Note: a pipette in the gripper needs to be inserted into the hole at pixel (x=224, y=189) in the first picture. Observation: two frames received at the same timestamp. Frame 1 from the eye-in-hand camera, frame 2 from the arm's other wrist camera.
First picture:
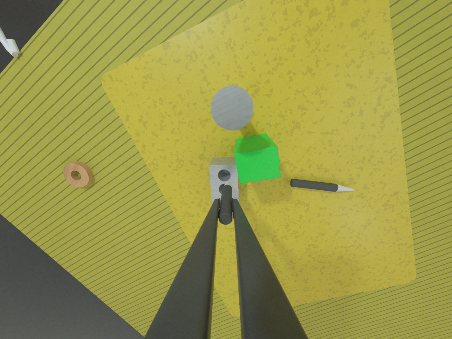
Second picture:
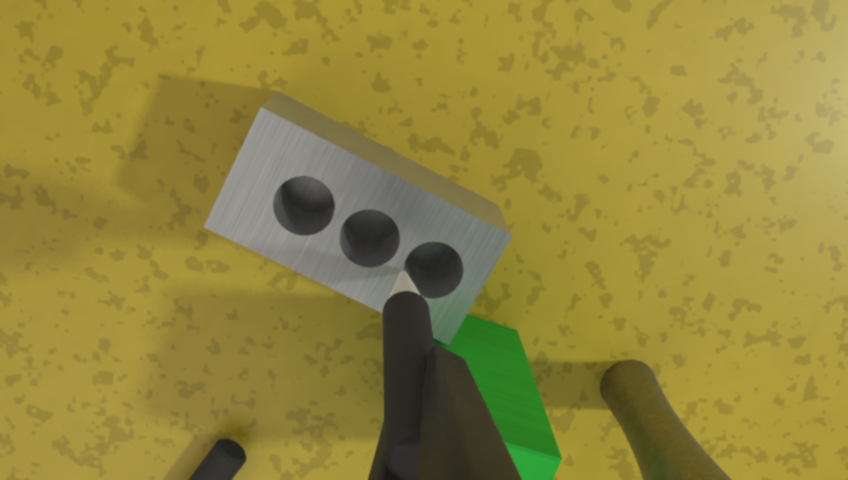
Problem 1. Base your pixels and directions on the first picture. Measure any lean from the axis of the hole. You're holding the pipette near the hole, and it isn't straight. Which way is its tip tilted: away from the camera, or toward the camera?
away

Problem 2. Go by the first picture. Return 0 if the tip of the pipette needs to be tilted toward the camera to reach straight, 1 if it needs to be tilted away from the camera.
0

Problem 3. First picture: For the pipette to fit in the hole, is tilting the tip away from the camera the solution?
No

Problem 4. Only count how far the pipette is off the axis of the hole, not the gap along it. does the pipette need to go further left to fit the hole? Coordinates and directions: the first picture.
yes

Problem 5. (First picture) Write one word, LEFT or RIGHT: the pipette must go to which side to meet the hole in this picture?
LEFT

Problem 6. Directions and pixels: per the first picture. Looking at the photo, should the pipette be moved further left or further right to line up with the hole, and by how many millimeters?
Further left, 1.8 mm

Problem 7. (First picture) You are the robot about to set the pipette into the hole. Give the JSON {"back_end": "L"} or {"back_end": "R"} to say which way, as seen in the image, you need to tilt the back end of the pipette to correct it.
{"back_end": "L"}

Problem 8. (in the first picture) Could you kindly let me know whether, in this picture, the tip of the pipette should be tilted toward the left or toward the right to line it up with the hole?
The tip should be tilted toward the right.

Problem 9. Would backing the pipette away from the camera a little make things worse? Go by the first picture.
No

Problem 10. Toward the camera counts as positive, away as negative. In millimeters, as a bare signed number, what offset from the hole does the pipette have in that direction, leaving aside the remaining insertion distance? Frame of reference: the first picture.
12.2
